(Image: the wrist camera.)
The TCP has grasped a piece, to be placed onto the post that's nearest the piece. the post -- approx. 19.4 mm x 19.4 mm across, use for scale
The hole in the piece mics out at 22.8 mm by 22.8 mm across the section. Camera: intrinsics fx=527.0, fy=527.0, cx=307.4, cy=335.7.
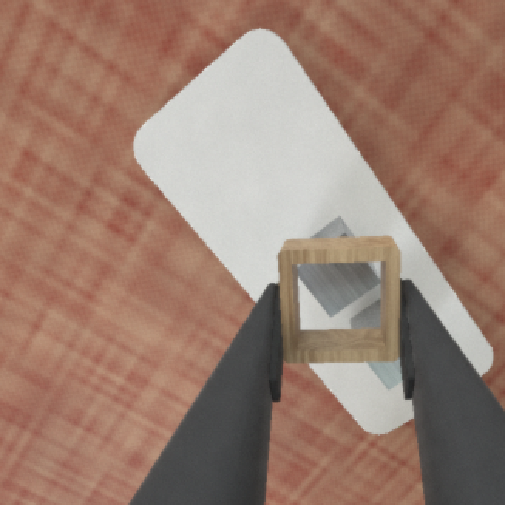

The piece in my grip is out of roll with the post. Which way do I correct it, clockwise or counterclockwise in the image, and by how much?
Counterclockwise, by 35°.

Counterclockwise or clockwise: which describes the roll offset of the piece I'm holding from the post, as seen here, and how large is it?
Clockwise, 35°.

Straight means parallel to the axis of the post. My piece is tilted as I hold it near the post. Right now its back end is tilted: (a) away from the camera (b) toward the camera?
b

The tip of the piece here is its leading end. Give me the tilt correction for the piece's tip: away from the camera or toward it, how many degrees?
Toward the camera, 5°

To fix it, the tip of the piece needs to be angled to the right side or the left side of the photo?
It needs to be angled to the left side.
